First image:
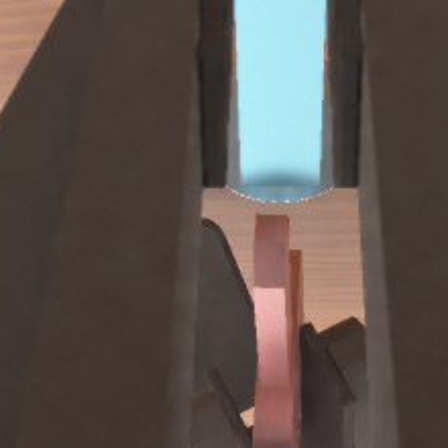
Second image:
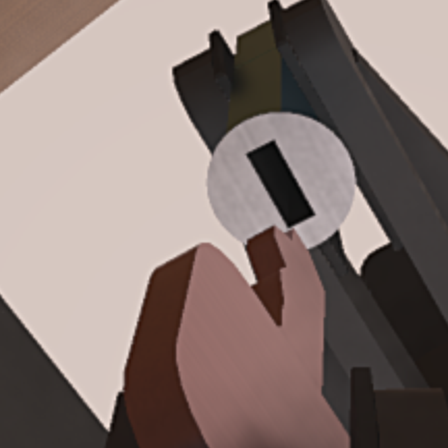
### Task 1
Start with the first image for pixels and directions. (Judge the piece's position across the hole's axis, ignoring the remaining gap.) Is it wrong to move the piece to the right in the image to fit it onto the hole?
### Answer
No
